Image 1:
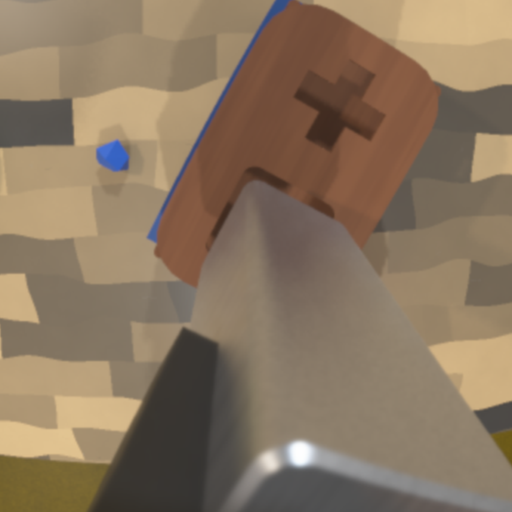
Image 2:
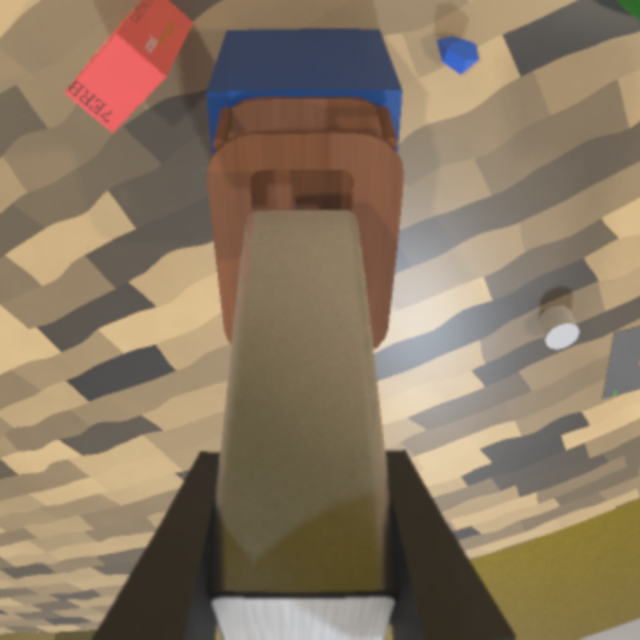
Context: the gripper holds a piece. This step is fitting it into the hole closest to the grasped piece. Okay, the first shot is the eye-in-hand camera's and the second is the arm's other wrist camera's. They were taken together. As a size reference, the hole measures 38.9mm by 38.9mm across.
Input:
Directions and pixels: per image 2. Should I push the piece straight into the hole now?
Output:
Yes. It's lined up and straight, so slide it straight in.

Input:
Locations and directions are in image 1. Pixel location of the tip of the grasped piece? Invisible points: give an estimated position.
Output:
(273, 251)

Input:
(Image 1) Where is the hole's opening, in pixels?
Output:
(269, 230)

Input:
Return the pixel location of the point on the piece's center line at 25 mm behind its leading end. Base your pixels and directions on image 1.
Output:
(278, 278)

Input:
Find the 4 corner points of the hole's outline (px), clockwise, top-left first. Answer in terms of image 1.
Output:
(249, 161), (339, 209), (289, 294), (201, 250)

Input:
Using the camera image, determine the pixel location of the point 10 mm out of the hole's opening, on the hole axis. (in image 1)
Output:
(271, 237)

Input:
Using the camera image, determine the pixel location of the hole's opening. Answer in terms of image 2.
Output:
(301, 213)

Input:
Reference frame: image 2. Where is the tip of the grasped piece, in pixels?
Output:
(301, 253)

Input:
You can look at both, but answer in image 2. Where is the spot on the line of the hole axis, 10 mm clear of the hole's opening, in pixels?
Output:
(302, 228)

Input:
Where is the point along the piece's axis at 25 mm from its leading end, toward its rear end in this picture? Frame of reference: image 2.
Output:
(302, 300)

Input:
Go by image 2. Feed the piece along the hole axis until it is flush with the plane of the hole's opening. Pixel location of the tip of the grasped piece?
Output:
(301, 212)

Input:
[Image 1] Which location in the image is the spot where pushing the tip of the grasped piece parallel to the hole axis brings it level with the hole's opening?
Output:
(270, 230)
